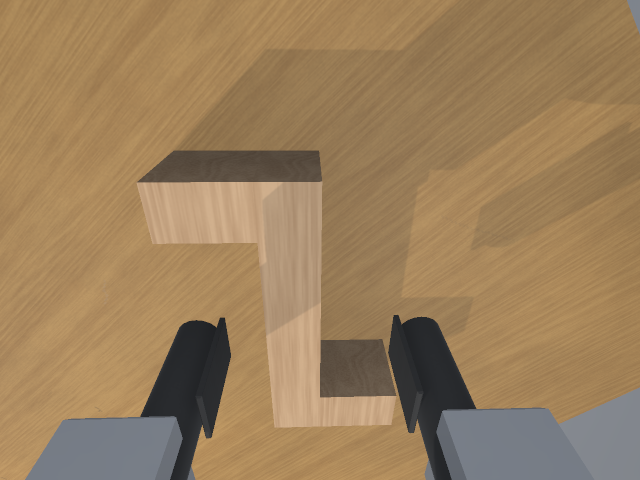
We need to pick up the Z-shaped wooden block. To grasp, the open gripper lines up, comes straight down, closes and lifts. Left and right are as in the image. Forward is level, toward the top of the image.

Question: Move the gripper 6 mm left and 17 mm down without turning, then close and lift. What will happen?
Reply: It's held firmly, and lifts cleanly.
